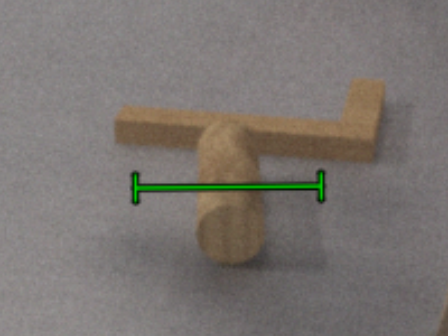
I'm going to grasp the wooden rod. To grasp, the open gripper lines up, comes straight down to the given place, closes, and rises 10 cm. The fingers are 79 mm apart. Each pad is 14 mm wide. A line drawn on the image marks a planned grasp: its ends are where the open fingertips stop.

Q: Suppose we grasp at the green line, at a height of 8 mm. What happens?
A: It's held firmly, and lifts cleanly.
